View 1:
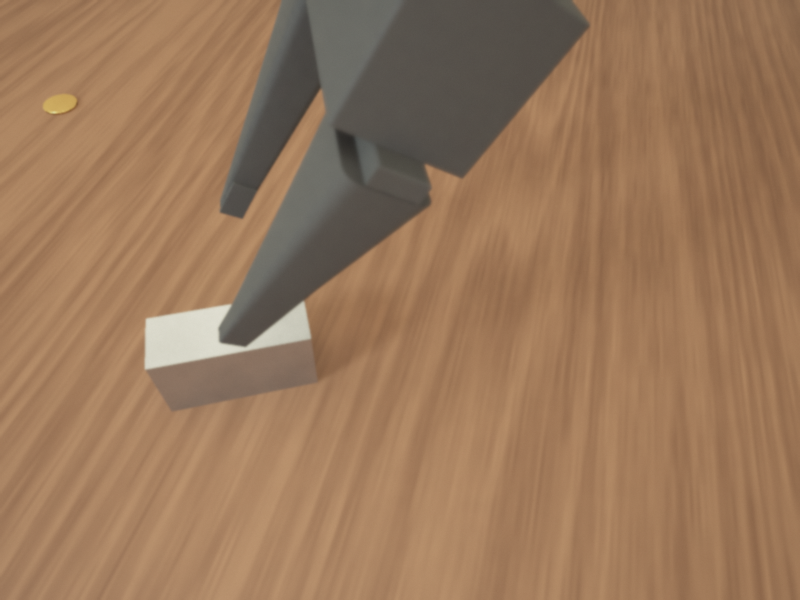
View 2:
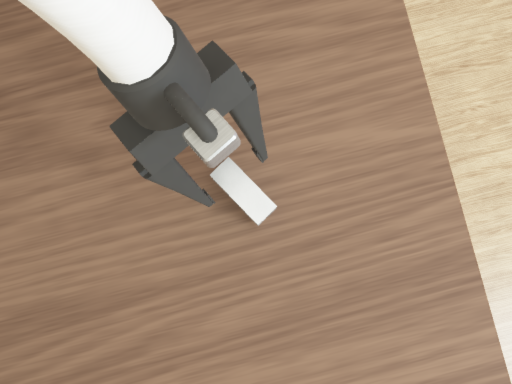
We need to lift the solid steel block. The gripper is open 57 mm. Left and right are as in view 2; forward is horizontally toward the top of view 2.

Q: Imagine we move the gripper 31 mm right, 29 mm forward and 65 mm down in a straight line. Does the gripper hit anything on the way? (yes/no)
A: yes
